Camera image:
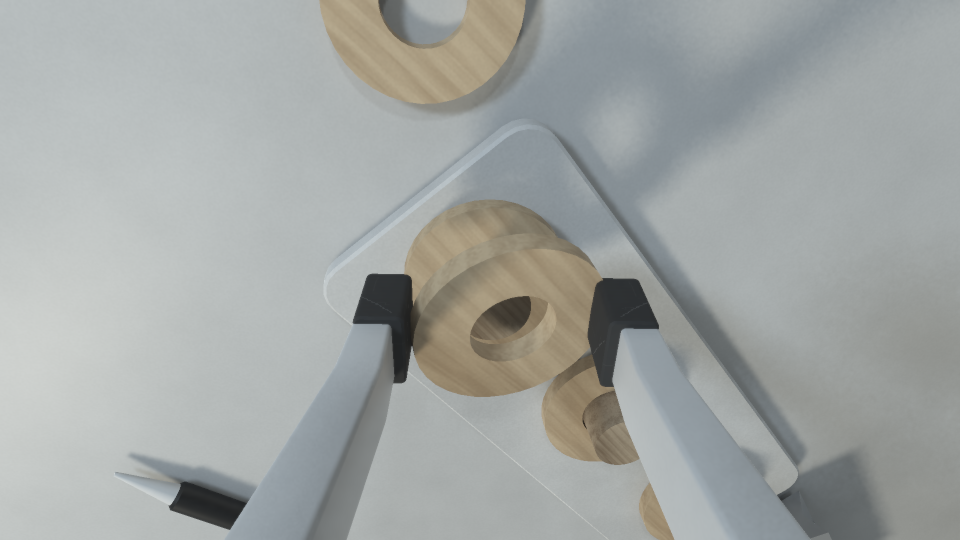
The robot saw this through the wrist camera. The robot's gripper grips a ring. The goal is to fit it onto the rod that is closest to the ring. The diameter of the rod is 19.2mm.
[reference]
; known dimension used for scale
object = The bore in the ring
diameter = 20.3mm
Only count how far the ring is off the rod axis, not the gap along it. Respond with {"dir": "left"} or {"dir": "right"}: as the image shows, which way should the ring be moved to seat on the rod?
{"dir": "left"}

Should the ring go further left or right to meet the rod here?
left

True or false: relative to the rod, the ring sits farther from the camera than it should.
False

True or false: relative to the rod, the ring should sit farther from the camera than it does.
True

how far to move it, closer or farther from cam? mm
farther, 7 mm

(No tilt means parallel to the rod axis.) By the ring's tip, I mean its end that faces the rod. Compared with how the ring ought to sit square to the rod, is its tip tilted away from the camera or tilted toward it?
Toward it

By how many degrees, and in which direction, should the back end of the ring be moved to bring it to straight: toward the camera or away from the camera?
11°, toward the camera

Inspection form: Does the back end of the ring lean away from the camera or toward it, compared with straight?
The back end leans 11° away from the camera.

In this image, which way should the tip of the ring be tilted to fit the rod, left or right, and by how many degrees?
Right, 5 degrees

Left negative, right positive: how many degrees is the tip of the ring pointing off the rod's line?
-5°
